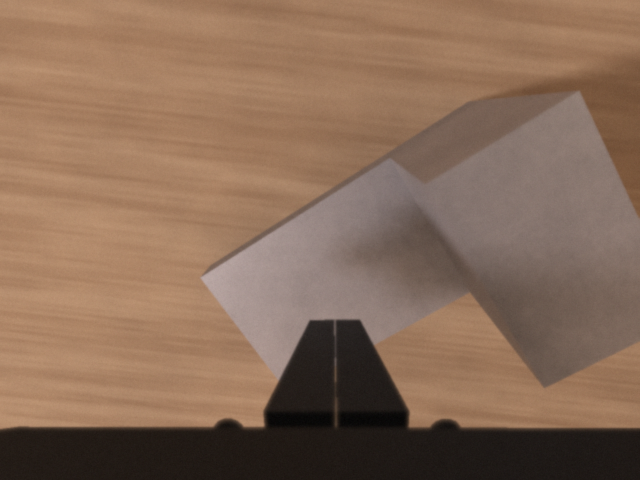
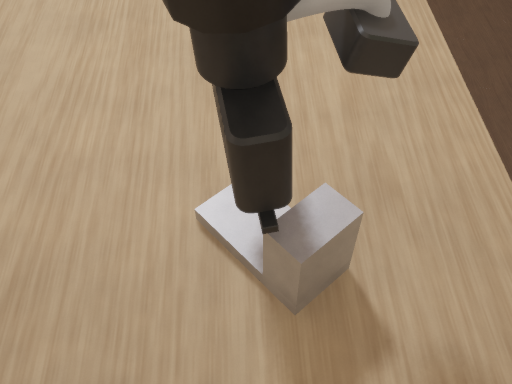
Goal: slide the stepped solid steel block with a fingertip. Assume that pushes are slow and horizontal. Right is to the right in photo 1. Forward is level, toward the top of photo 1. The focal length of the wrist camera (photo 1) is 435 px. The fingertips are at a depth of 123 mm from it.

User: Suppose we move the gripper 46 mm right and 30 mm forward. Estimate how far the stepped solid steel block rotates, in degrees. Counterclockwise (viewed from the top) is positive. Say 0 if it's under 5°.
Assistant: 0
